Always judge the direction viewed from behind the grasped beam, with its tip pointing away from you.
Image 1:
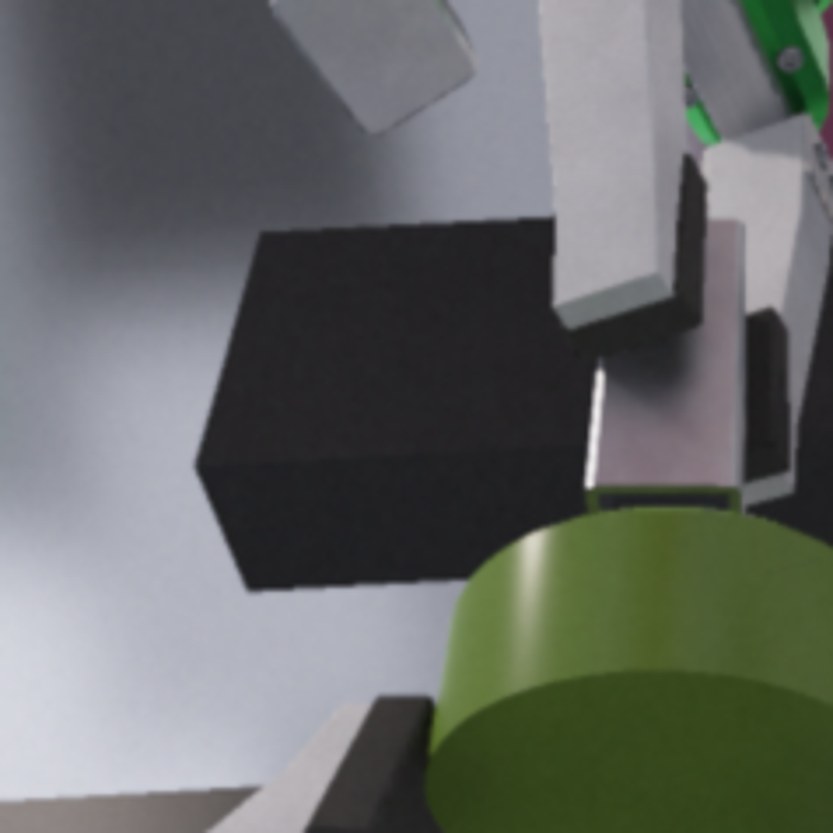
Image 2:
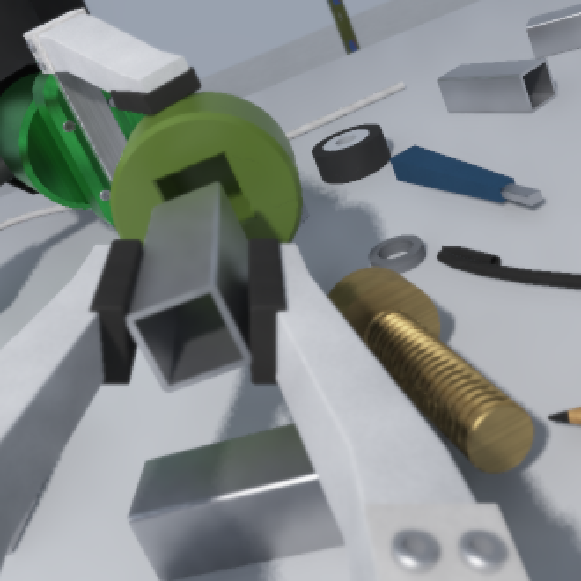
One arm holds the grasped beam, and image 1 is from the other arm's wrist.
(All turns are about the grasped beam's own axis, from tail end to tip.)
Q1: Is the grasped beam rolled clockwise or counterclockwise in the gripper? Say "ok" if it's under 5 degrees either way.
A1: counterclockwise
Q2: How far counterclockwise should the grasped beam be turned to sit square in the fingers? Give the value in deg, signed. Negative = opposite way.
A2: -23
